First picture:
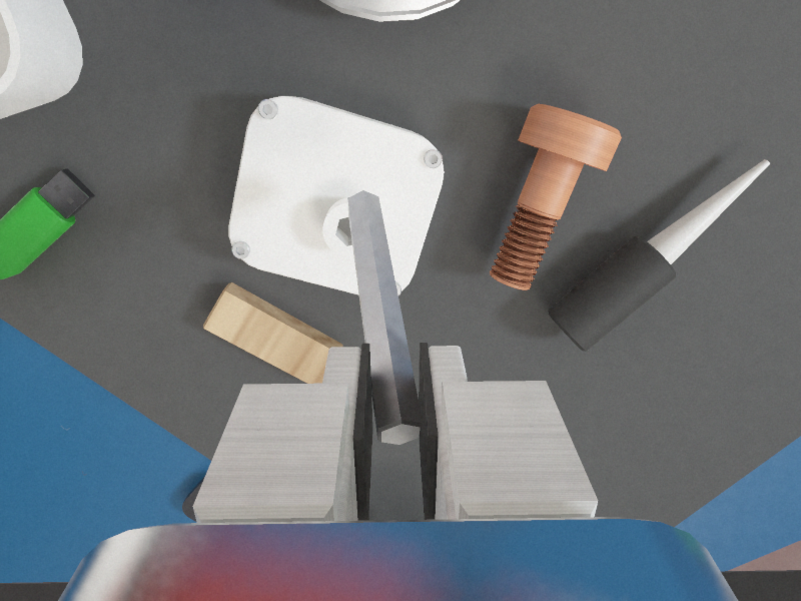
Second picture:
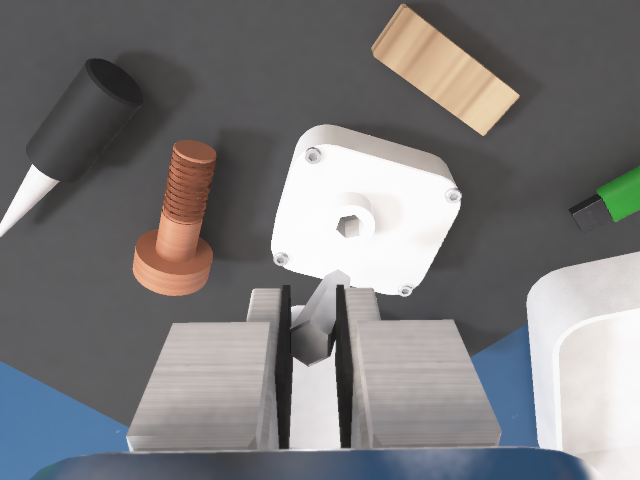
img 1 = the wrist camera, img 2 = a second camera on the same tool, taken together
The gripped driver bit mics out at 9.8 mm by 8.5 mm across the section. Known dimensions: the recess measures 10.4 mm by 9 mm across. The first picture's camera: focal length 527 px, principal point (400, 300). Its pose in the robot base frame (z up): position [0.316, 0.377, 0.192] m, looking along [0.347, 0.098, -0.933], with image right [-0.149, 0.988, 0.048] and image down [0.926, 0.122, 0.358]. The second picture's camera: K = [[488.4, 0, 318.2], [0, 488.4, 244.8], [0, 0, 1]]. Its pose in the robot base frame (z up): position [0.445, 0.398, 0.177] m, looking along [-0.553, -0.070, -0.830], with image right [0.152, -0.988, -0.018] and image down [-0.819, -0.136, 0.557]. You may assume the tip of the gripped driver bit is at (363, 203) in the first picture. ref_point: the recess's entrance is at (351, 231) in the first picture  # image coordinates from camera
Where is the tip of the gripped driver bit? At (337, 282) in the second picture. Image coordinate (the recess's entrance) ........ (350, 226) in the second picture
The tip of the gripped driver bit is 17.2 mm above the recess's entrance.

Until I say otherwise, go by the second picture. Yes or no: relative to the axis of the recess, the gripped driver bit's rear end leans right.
no
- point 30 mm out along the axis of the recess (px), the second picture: (353, 278)
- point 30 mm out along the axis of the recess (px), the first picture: (346, 258)
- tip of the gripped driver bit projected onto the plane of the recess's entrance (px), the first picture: (364, 192)
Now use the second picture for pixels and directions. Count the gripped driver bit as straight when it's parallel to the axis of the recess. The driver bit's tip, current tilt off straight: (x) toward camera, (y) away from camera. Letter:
y
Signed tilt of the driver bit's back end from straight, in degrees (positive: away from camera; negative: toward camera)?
-28°
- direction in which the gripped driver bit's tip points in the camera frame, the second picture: [0.12, -0.10, 0.99]
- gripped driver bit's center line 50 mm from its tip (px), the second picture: (320, 319)
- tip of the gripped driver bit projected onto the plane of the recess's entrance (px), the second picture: (337, 253)
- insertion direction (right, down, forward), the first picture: [-0.05, -0.36, 0.93]
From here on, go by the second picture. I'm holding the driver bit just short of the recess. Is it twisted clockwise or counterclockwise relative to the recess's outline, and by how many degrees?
Counterclockwise, 17 degrees.
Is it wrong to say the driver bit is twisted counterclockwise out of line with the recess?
No
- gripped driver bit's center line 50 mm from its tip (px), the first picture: (386, 350)
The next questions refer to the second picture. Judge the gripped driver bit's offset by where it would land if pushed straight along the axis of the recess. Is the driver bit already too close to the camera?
No
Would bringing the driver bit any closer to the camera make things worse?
No
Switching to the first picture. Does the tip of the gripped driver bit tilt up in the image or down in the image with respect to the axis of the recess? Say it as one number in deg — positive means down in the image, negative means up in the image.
-28
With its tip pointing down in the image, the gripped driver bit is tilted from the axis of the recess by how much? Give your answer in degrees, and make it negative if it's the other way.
-28
